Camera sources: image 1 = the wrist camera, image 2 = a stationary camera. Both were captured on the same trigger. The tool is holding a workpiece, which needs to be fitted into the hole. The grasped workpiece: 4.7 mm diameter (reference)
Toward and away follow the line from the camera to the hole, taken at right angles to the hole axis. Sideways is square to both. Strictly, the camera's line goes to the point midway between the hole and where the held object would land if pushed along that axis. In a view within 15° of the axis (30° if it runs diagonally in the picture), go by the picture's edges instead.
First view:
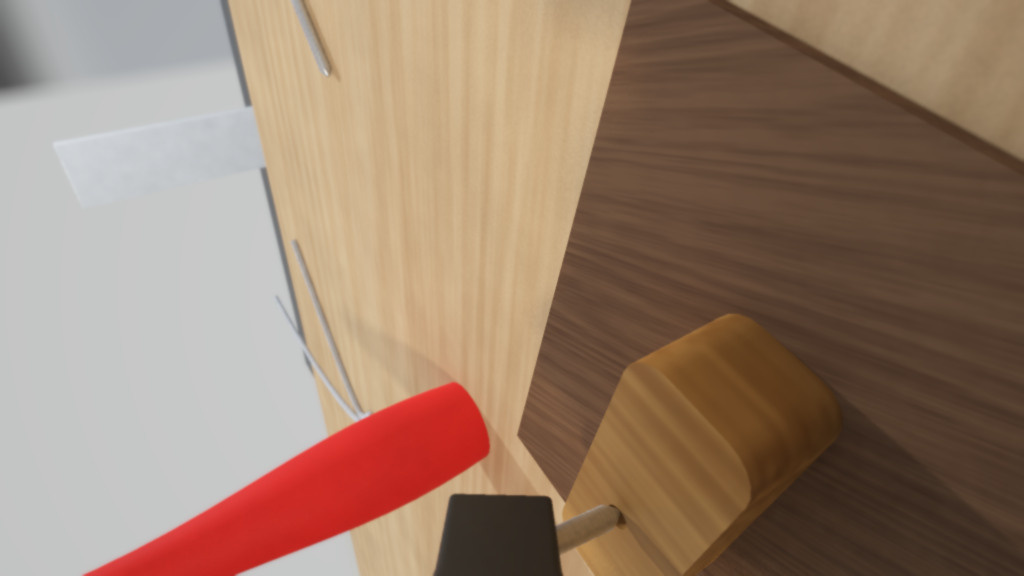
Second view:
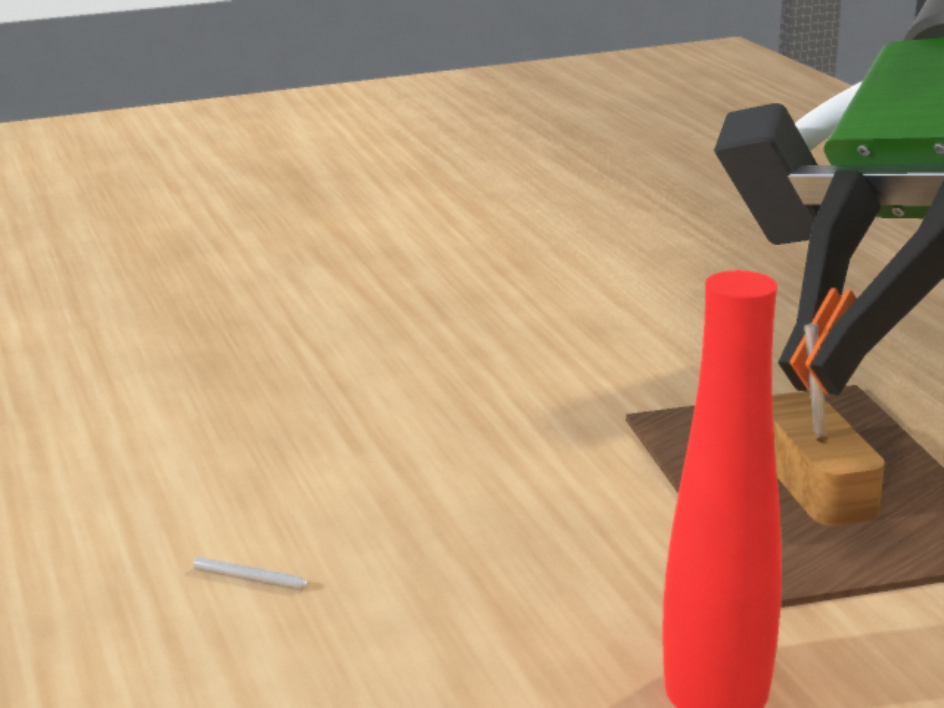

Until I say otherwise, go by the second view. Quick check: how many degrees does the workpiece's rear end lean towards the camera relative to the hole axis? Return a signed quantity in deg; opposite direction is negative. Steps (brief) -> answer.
If it were straight, the workpiece would be seen about 62° from end-on
It's seen about 73° from end-on
Its rear end leans 73 - 62 = 11° further from the camera, so its tip points nearer to the camera
Answer: -11
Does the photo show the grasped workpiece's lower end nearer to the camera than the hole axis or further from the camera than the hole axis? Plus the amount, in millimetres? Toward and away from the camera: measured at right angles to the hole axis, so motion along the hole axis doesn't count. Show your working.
The second view: tip at [820, 437], hole at [823, 440]
The first view: tip at [617, 512], hole at [617, 517]
Let g be the gap along the axis, d the offset away from the second view's camera, and s the offset to the right in the second view
s ≈ -1.1 mm
In the second view it looks 1.0 mm out along the axis: 0.88 g + 0.47 d = 1.0
In the first view it looks -0.5 mm out along the axis: 0.9 g - 0.43 d + 0.12 s = -0.5
Solving: g = 0.3 mm, d = 1.5 mm
Answer: 1.5 mm further
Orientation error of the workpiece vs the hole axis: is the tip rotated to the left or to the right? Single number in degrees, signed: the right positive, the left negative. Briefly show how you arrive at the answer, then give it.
Tip at [820, 437]
30 mm back along its center line: [813, 359]
If it were straight, that would be at [827, 364]
The difference has a component of 13.6 px to the left
At about 2.78 px/mm, that's 13.6 / 2.78 = 4.9 mm
Its rear end leans asin(4.9 / 30) = 9° that way, so its tip points to the right
Answer: 9
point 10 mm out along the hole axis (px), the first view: [576, 544]
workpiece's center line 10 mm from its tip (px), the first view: [577, 531]
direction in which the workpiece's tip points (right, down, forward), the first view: [0.81, -0.12, 0.58]
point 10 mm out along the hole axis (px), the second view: [825, 416]
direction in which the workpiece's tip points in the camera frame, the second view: [0.13, 0.97, 0.22]
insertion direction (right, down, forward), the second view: [0.02, 0.91, 0.42]
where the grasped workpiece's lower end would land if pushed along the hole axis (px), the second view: [820, 437]
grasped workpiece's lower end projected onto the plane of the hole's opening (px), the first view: [618, 511]
